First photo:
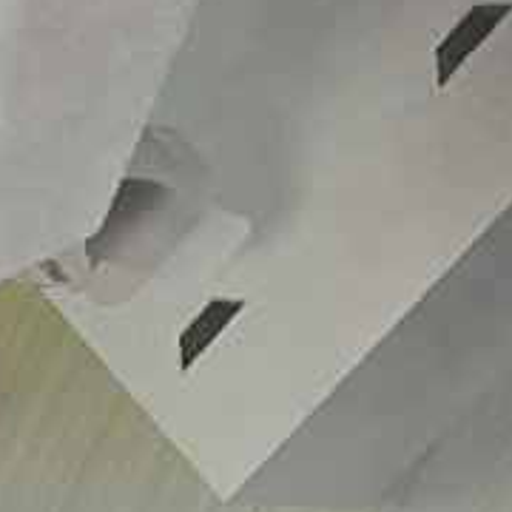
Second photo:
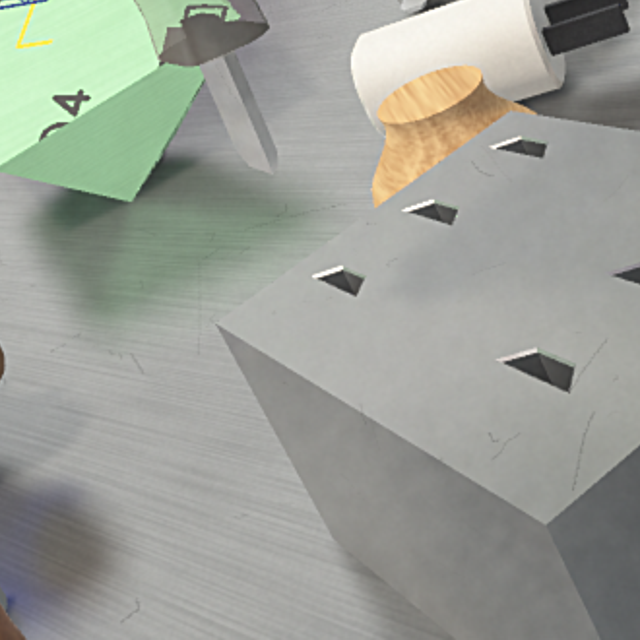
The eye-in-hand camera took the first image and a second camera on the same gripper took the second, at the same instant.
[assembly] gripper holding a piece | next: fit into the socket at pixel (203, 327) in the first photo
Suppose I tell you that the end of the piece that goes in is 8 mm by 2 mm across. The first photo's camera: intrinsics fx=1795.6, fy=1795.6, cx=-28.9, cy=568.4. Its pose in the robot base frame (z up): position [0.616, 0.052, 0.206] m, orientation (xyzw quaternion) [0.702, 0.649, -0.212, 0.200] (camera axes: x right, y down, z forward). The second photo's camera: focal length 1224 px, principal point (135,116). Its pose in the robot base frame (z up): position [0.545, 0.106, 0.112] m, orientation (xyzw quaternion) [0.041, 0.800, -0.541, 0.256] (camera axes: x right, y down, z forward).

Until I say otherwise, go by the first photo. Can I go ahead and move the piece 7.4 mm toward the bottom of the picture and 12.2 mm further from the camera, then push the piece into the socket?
No. Tilt the piece's tail end 3° nearer to the camera, pivoting on its tip. Then make that move, and push it straight in.
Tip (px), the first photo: (223,251)
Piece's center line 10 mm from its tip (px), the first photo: (165,229)
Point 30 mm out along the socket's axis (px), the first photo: (52,292)
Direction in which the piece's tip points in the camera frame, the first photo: [0.59, 0.04, 0.80]
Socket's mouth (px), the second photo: (343,278)
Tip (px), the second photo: (266,167)
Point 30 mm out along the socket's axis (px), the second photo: (242,78)
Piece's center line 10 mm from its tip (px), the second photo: (231,87)
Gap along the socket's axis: 23.9 mm
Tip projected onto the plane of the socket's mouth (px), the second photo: (352,336)
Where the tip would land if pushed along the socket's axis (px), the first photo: (329,285)
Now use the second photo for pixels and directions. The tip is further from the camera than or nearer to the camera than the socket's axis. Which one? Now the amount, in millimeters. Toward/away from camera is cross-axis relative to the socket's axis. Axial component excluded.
14.0 mm nearer
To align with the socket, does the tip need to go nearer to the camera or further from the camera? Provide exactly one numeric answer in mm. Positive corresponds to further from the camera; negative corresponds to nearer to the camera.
14.0
